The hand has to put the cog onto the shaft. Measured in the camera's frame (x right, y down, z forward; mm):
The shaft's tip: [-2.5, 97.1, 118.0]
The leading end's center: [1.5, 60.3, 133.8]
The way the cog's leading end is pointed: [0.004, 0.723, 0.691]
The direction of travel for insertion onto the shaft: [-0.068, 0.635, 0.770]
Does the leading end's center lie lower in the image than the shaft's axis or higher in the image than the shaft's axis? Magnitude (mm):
higher, 38.5 mm
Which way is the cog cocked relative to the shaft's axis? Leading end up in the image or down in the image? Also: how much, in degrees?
down, 7°
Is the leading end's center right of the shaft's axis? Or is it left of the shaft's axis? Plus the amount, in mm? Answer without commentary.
right, 3.2 mm
